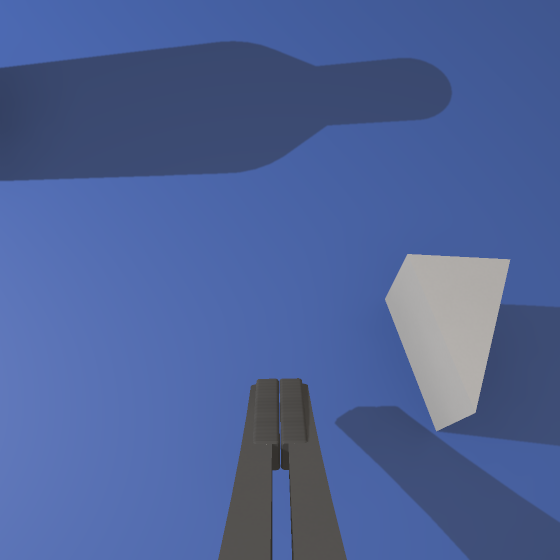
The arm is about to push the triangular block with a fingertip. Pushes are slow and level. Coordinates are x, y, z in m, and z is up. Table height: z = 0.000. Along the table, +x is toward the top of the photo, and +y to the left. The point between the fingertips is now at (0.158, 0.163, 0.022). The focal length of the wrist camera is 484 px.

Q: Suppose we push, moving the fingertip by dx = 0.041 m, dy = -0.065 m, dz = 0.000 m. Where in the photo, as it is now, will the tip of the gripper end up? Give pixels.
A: (467, 270)

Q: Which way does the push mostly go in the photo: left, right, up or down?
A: right

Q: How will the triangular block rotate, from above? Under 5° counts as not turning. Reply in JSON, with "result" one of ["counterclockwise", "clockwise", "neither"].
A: {"result": "clockwise"}
